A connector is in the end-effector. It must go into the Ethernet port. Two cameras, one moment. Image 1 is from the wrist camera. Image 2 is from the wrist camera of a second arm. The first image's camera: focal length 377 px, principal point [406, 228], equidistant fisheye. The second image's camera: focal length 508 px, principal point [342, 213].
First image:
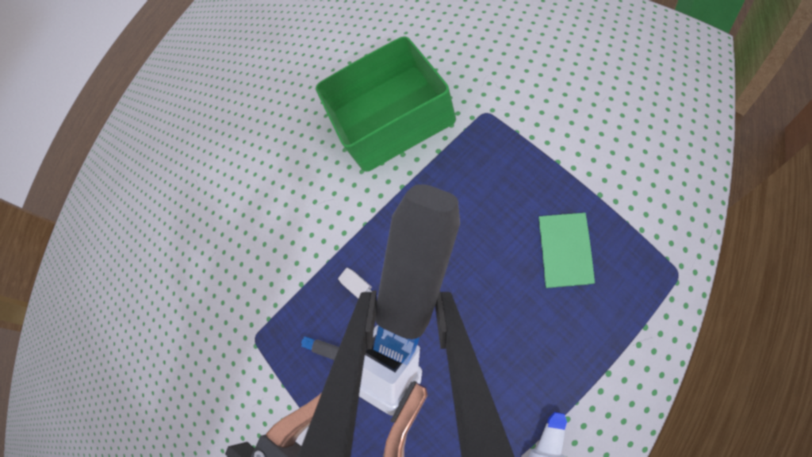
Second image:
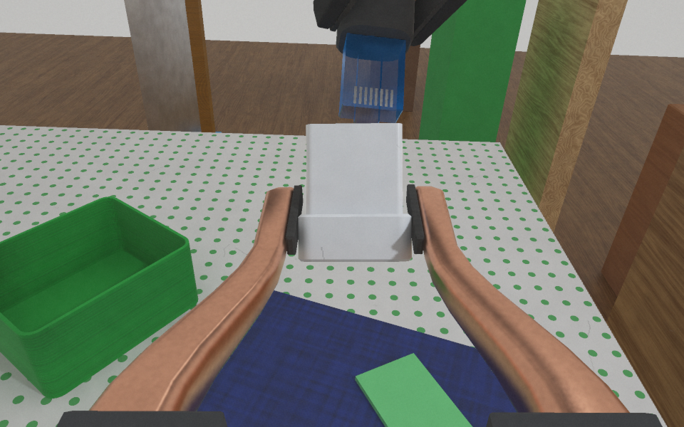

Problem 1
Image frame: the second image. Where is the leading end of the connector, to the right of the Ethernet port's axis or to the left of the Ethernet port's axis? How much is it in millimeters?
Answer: 3 mm right
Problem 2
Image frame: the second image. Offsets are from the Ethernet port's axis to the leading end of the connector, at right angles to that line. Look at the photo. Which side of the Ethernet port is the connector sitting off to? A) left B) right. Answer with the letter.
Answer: B
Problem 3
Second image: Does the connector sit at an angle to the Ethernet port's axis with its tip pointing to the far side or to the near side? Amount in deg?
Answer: 11° to the near side
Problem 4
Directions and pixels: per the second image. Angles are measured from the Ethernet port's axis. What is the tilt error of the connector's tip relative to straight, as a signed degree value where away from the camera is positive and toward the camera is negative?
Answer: -11°
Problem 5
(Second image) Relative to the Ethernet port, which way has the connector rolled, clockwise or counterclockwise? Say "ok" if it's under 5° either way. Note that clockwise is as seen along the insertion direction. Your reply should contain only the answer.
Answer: Counterclockwise
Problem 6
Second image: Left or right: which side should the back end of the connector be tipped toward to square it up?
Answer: Left
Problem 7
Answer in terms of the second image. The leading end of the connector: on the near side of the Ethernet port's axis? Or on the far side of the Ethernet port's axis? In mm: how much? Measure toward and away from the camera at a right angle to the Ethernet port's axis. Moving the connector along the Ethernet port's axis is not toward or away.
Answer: 1 mm to the far side
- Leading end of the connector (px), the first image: [394, 350]
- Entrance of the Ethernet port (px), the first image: [385, 353]
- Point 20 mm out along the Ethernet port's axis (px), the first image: [383, 317]
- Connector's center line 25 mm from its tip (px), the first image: [408, 294]
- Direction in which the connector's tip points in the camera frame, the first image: [-0.17, 0.82, 0.54]
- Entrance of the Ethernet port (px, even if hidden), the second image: [354, 131]
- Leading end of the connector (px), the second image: [370, 114]
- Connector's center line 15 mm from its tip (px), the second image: [373, 44]
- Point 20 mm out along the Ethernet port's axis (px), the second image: [353, 28]
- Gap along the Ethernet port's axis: 3 mm
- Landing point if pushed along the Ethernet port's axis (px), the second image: [370, 132]
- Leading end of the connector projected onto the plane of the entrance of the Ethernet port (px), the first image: [394, 356]
